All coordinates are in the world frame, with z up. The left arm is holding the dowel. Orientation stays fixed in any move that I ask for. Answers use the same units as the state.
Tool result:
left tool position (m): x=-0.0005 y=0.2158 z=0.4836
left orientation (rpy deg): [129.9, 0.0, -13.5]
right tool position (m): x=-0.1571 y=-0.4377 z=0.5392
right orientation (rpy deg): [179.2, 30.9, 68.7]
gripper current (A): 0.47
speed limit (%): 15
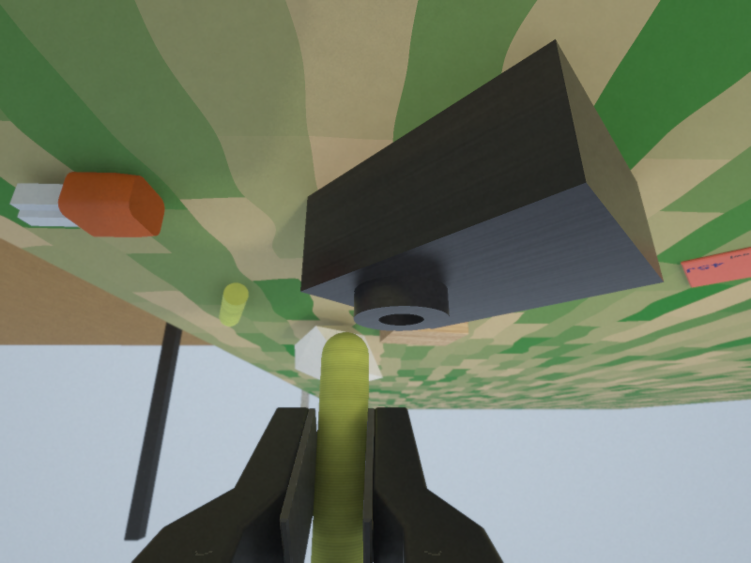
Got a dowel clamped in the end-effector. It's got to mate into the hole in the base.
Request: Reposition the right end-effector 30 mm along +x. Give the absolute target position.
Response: x=-0.1271 y=-0.4377 z=0.5392
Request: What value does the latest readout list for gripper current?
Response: 0.47 A
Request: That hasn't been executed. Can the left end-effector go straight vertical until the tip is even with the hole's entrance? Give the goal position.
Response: x=-0.0005 y=0.2158 z=0.4775
